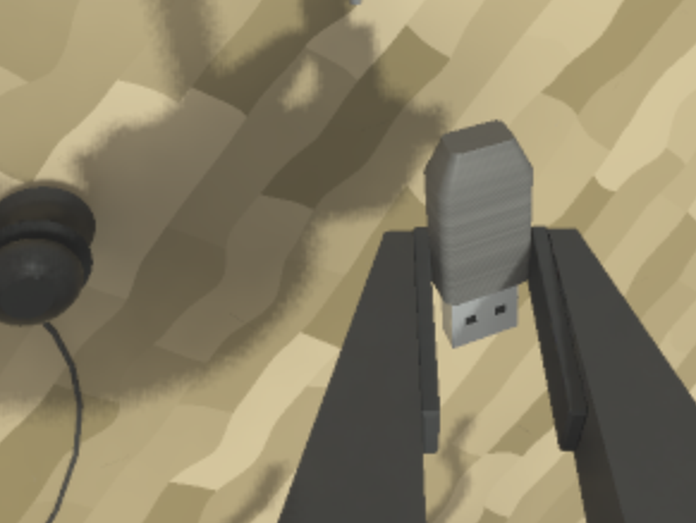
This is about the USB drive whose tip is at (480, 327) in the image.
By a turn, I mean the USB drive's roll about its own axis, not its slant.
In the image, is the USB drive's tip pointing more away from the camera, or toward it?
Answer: Away
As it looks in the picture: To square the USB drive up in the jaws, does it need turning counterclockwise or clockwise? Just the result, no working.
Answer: Clockwise
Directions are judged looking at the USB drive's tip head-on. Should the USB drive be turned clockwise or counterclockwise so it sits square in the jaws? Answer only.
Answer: Counterclockwise
